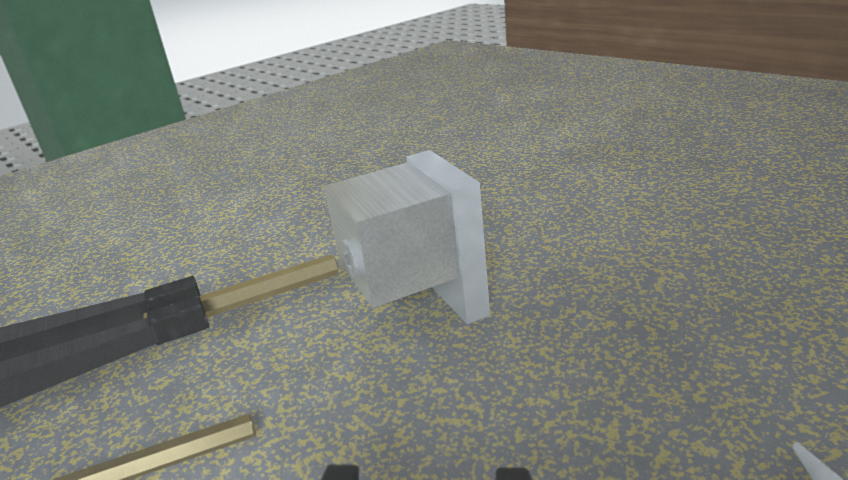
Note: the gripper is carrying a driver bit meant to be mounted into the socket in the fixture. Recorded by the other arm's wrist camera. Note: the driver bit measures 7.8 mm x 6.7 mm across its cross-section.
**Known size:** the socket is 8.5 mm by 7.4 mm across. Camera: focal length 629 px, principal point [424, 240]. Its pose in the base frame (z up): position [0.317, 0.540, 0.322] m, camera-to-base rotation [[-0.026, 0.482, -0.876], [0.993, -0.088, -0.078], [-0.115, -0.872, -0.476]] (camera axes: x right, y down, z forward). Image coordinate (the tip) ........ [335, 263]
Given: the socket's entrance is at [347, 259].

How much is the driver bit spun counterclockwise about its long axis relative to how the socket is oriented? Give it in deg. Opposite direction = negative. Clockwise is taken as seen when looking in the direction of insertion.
0.0
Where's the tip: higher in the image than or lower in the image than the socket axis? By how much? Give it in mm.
0.1 mm lower
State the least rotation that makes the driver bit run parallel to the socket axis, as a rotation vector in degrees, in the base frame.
[0, 0, 0]
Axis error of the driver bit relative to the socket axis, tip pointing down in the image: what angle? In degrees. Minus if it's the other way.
-0.1
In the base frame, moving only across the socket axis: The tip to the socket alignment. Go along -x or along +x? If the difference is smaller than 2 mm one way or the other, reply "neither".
neither
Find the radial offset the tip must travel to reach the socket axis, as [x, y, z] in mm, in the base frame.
[-0.2, -0.1, 0.0]
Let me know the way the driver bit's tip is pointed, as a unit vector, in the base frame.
[-0.45, 0.90, 0.00]
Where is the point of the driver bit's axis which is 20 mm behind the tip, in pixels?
[281, 281]
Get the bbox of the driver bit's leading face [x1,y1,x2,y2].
[332, 255, 338, 272]
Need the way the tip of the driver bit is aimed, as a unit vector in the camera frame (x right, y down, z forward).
[0.90, -0.29, 0.32]
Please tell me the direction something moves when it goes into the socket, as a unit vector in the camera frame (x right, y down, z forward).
[0.90, -0.29, 0.32]
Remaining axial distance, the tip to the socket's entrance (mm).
4.7 mm
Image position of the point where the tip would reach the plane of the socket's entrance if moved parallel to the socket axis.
[348, 259]
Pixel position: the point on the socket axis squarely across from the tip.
[335, 263]
